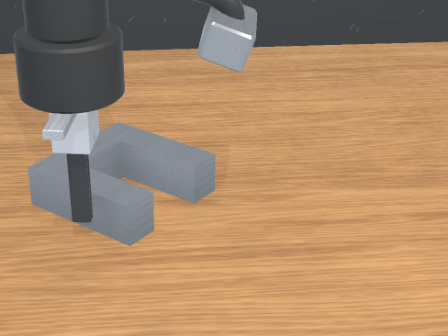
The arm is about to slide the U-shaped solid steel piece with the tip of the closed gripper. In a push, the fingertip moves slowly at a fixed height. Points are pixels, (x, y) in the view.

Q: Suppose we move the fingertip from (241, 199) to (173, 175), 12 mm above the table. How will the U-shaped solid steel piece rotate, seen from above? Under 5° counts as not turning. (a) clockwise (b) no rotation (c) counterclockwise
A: c
